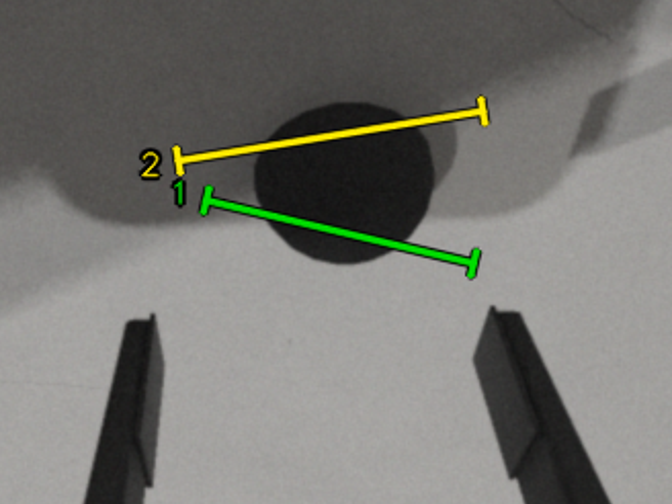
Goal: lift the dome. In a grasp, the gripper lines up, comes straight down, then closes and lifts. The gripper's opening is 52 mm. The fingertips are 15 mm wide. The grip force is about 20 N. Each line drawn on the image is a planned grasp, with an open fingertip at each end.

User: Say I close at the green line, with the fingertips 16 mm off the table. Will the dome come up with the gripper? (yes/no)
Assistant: no
